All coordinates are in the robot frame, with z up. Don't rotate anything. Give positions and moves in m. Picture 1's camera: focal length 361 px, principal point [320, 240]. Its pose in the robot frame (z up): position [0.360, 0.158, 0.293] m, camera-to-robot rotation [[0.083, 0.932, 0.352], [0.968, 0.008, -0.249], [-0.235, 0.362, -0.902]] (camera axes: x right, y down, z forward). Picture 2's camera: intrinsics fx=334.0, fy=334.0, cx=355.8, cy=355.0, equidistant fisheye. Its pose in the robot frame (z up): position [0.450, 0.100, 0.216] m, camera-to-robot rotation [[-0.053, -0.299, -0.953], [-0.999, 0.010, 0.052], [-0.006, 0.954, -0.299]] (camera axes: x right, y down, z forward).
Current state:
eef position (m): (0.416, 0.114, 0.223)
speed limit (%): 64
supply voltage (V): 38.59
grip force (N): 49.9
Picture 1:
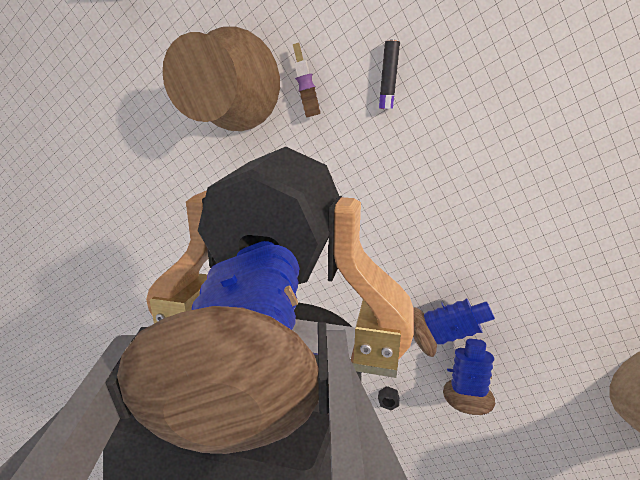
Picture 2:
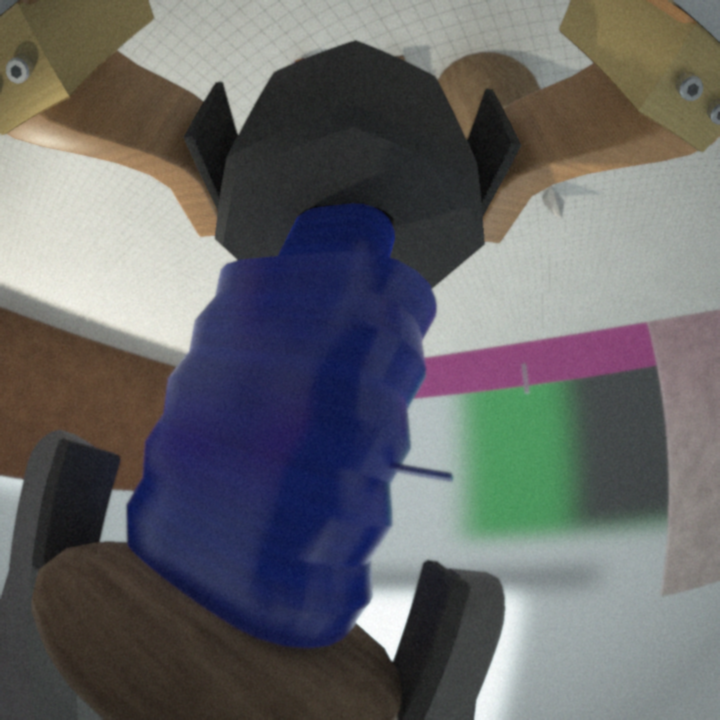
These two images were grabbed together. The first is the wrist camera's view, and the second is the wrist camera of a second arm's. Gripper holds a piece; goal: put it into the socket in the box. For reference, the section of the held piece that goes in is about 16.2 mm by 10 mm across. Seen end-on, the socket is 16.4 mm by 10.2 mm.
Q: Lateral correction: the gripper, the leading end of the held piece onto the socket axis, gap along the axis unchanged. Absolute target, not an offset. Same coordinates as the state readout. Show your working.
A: Now at (0.416, 0.114, 0.223)
Move by (-0.002, 0.000, 0.000)
x: 0.416 - 0.002 = 0.414
y: 0.114 + 0.000 = 0.114
z: 0.223 + 0.000 = 0.223
Answer: (0.414, 0.114, 0.223)
